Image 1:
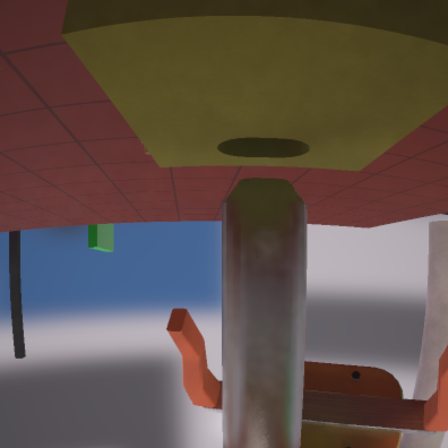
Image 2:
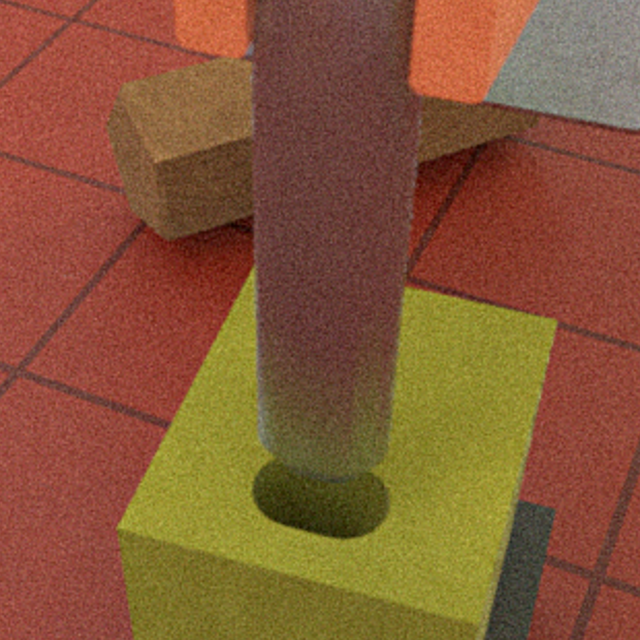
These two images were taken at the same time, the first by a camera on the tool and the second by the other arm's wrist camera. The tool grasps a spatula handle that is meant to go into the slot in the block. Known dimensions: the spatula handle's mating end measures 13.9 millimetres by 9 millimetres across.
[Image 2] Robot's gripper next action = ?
It's lined up and straight, so push it straight in.
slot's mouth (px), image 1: [263, 148]
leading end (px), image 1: [264, 181]
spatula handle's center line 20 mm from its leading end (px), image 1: [264, 302]
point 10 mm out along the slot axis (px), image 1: [264, 205]
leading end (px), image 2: [322, 460]
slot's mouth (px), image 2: [321, 495]
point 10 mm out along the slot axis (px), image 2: [323, 434]
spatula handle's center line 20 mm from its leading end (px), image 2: [327, 323]
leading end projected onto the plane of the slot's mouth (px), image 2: [321, 495]
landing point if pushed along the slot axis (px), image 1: [263, 148]

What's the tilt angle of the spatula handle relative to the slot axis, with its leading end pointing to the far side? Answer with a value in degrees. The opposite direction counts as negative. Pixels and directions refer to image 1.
0
